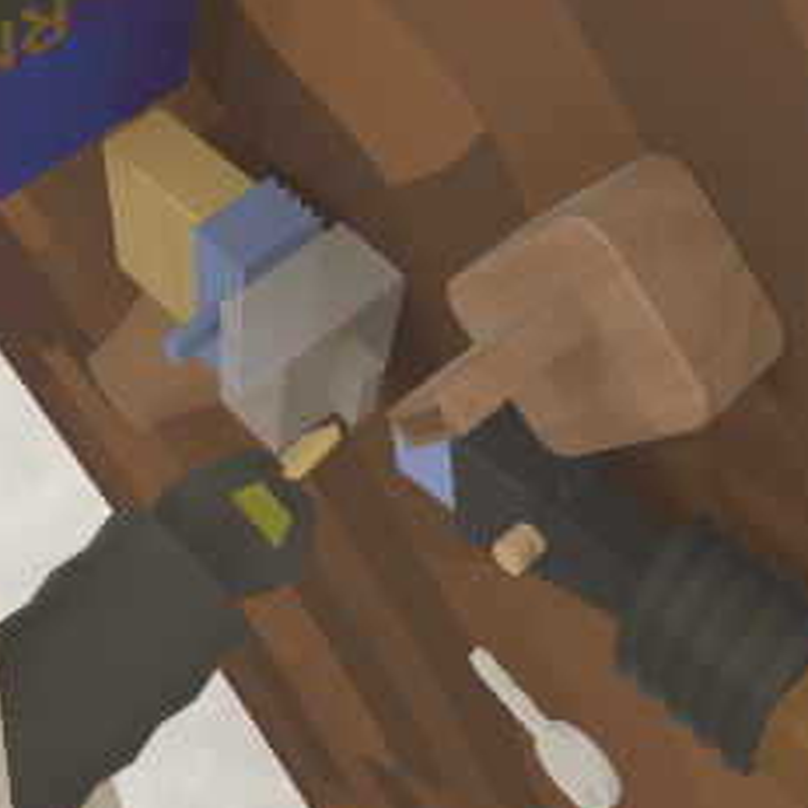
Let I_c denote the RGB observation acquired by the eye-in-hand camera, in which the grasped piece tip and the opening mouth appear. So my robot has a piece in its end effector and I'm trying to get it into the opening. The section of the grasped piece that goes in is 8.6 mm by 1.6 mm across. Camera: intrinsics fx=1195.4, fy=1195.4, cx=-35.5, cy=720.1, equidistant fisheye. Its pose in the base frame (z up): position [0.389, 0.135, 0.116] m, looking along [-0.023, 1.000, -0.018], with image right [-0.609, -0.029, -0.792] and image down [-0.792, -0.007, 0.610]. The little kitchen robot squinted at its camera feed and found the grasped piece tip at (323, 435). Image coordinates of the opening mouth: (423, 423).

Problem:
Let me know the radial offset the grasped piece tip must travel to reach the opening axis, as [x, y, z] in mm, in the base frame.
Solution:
[-5.3, 3.5, 0.0]
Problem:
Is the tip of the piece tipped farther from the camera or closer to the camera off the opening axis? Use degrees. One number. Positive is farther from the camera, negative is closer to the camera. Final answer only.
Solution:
-1
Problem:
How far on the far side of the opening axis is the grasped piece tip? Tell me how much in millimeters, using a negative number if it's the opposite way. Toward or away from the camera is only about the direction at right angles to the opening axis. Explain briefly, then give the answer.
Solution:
Tip at (323, 435), opening at (423, 423)
Gap along the axis ≈ 11.3 mm
Pushed straight in, it lands at (404, 373)
Its miss has a component of 16.4 px closer to the camera
Scale that way ≈ 4.45 px/mm
Offset = 16.4 / 4.45 = 3.7 mm
So: -3.7
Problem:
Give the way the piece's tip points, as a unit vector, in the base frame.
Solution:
[0.11, -0.01, -0.99]
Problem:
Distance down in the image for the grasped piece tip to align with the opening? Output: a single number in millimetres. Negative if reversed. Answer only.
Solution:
5.1
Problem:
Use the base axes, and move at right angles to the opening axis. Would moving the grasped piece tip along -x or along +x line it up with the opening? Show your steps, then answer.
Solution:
Move down in the image ≈ 5.1 mm, along [-1.00, -0.04, 0.00]
Move farther from the camera ≈ 3.7 mm, along [-0.04, 1.00, 0.00]
x: 5.1 × -1.0 + 3.7 × -0.04 = -5.2 mm
So: -x
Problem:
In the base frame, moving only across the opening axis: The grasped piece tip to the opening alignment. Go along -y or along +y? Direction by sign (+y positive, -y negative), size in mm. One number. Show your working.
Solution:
Move down in the image ≈ 5.1 mm, along [-1.00, -0.04, 0.00]
Move farther from the camera ≈ 3.7 mm, along [-0.04, 1.00, 0.00]
y: 5.1 × -0.04 + 3.7 × 1.0 = 3.5 mm
So: 3.5
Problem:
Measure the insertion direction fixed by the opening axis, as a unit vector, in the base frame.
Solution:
[0.00, 0.00, -1.00]
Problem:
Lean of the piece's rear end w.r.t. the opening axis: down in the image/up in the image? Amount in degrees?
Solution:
down, 6 deg
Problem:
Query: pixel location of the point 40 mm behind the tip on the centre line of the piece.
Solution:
(26, 725)
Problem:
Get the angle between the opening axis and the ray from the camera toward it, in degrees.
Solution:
63 deg
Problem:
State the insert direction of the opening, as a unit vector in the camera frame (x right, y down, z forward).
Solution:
[0.79, -0.61, 0.02]
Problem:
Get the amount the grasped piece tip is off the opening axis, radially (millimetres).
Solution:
6.3 mm
